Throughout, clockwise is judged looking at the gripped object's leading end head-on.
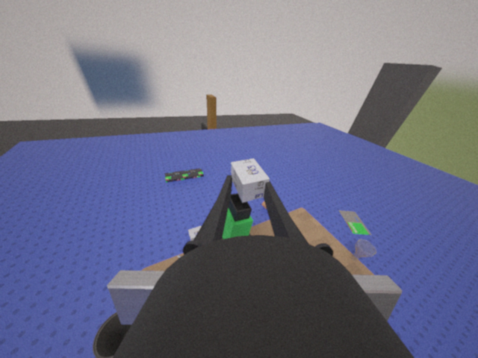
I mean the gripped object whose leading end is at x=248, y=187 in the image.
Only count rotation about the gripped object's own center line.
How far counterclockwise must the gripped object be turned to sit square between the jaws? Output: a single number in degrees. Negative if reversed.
20
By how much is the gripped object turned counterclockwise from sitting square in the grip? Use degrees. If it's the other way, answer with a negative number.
-20
